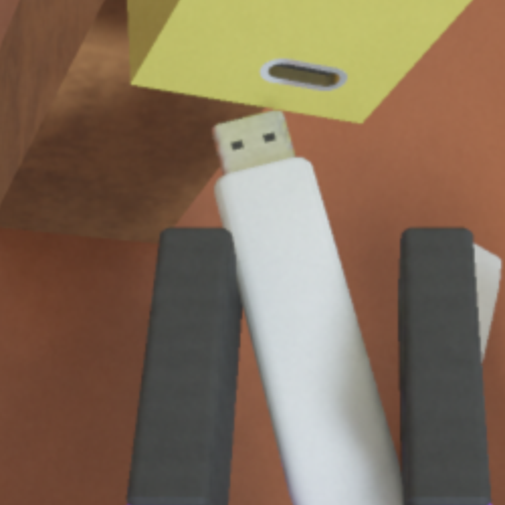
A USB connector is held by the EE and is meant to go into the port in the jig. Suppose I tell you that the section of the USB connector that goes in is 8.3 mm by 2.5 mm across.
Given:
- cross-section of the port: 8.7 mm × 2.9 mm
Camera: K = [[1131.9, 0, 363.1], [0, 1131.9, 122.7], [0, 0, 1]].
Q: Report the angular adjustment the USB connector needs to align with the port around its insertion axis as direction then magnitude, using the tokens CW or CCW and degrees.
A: CW 28

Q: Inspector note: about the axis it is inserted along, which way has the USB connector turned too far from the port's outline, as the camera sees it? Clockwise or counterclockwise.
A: counterclockwise

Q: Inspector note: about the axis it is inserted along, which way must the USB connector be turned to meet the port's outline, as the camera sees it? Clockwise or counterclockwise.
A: clockwise

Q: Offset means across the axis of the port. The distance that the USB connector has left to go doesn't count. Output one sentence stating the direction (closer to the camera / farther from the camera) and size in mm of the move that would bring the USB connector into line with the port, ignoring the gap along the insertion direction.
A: Move it 5 mm closer to the camera.

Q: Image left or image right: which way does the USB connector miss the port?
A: Image left

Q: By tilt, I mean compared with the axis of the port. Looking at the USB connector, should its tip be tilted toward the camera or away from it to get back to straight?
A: away

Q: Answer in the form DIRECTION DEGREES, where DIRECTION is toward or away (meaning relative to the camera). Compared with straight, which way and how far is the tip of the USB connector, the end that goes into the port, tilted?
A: toward 5

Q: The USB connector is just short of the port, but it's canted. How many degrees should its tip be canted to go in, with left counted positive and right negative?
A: -8°

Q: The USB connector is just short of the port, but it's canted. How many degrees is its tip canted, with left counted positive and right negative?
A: +8°

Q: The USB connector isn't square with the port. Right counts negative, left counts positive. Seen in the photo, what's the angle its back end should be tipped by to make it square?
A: 8°
